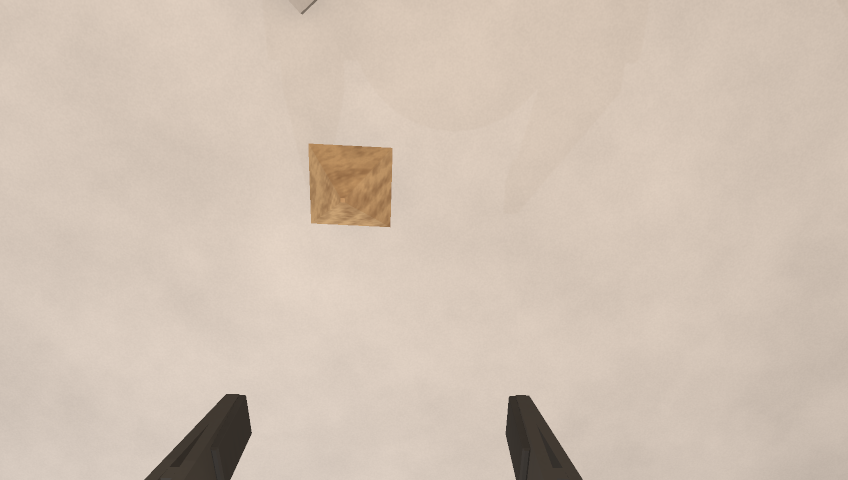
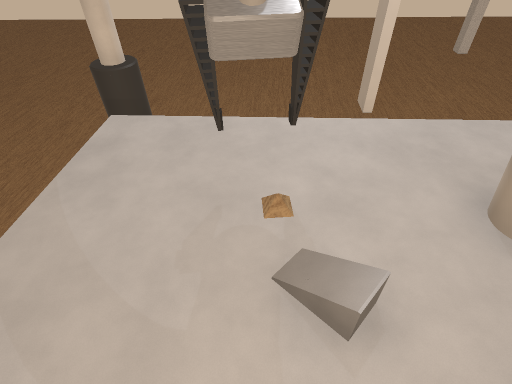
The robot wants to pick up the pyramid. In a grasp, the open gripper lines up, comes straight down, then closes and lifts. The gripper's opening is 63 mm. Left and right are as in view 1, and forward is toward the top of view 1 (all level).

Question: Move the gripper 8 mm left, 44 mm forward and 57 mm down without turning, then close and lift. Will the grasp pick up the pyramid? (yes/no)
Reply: no

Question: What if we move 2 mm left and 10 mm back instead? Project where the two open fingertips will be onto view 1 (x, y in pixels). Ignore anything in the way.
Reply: (245, 447) and (494, 448)
